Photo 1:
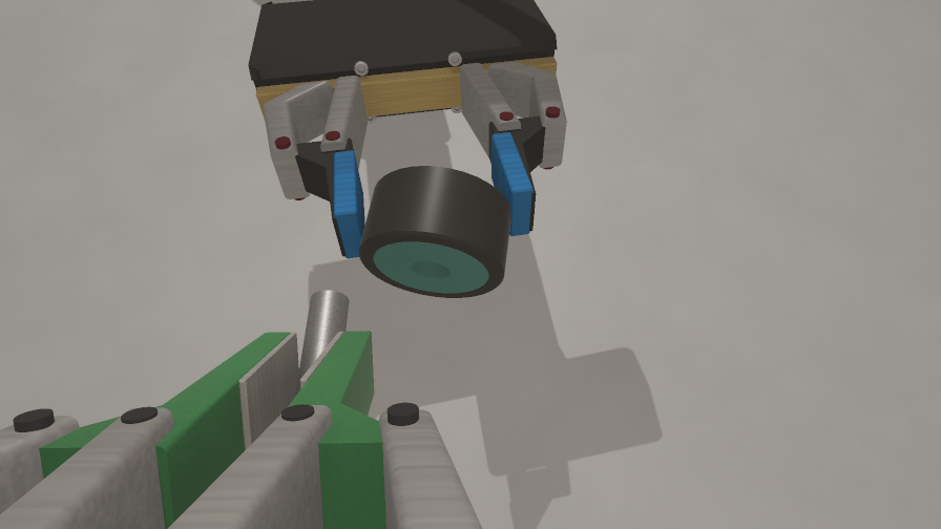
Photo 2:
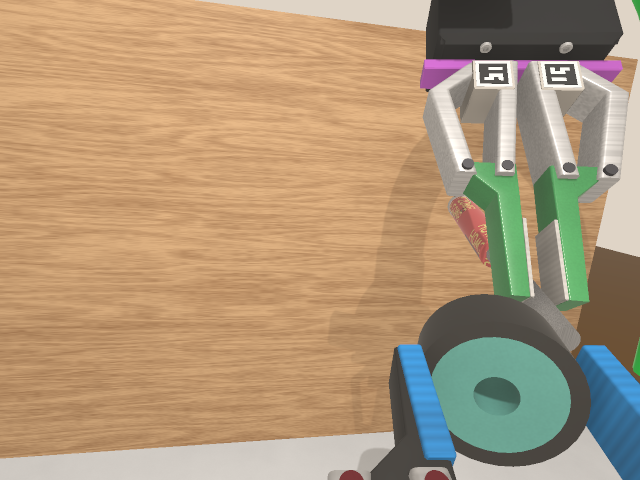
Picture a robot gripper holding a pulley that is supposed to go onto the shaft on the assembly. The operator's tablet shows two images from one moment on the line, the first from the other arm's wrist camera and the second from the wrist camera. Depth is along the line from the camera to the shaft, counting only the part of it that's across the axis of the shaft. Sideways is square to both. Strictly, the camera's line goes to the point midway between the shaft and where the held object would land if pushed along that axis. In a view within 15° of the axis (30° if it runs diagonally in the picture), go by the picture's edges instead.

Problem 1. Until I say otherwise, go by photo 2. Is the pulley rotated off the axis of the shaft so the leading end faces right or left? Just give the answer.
Right
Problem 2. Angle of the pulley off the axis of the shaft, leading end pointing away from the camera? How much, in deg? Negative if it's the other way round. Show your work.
Leading end at (485, 356)
20 mm back along its center line: (496, 395)
If it were straight, that would be at (508, 409)
The difference has a component of 15.0 px toward the camera
At about 3.17 px/mm, that's 15.0 / 3.17 = 4.7 mm
Its tail end leans asin(4.7 / 20) = 14° that way, so its leading end points away from the camera
Answer: 14
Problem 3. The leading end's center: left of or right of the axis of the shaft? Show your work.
Leading end at (485, 356), shaft at (563, 340)
Gap along the axis ≈ 9.6 mm
Pushed straight on, it lands at (477, 336)
Its miss has a component of 72.9 px left
Scale that way ≈ 3.28 px/mm
Offset = 72.9 / 3.28 = 22.2 mm
Answer: Left
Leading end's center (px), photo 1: (430, 270)
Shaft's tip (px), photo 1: (329, 300)
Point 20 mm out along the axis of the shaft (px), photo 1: (338, 240)
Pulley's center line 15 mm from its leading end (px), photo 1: (439, 223)
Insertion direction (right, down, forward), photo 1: [0.04, 0.81, -0.58]
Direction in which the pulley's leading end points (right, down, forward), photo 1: [-0.14, 0.89, -0.43]
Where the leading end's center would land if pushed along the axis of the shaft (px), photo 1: (430, 299)
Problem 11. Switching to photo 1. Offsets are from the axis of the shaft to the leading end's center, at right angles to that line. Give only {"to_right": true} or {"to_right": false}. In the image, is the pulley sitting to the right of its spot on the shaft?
{"to_right": true}
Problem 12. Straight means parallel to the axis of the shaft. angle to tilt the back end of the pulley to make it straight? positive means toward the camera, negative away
-11°
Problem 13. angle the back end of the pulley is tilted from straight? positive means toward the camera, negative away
+11°
